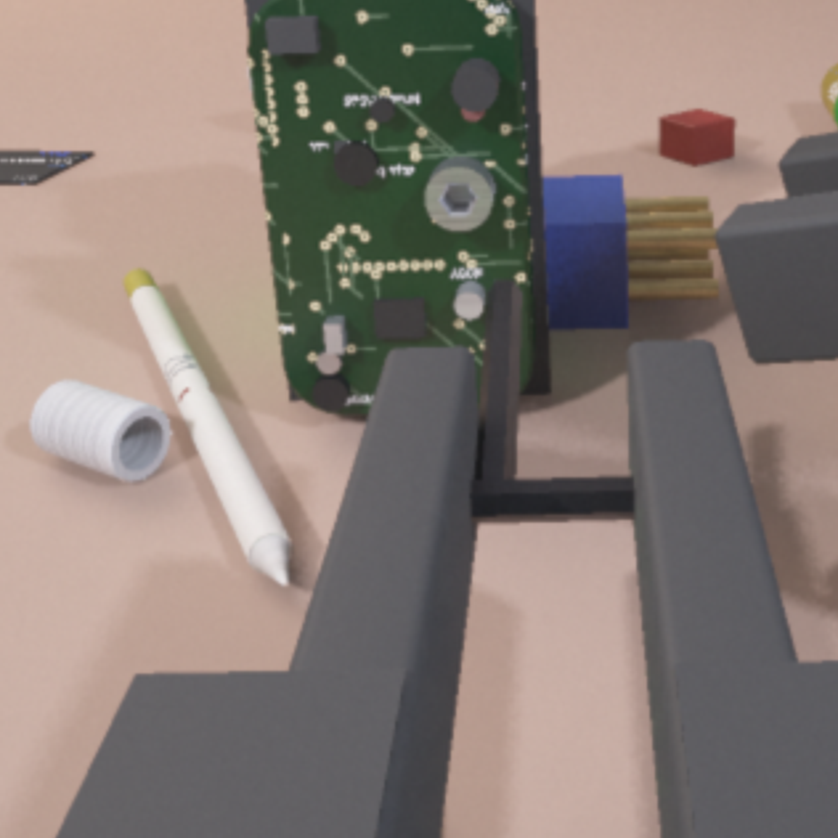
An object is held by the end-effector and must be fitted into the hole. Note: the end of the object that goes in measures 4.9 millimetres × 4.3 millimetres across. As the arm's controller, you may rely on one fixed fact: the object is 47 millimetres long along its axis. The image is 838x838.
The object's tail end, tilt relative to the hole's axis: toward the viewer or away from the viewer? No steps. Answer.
away
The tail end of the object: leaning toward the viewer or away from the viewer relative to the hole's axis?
away
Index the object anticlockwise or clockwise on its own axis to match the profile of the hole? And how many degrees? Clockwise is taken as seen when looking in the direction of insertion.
0.0 degrees
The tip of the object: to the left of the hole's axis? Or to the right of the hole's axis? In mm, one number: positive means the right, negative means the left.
9.9
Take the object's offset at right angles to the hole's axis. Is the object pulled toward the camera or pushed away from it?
pulled
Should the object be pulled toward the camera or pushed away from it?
pushed
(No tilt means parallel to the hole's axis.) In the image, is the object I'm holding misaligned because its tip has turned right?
No
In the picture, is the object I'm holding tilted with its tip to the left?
Yes
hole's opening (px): (458, 199)
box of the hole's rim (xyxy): [443, 185, 474, 213]
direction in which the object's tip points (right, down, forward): [0.01, -0.48, 0.88]
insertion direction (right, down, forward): [0.03, -0.32, 0.95]
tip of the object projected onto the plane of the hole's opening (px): (516, 198)
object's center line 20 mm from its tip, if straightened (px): (497, 349)
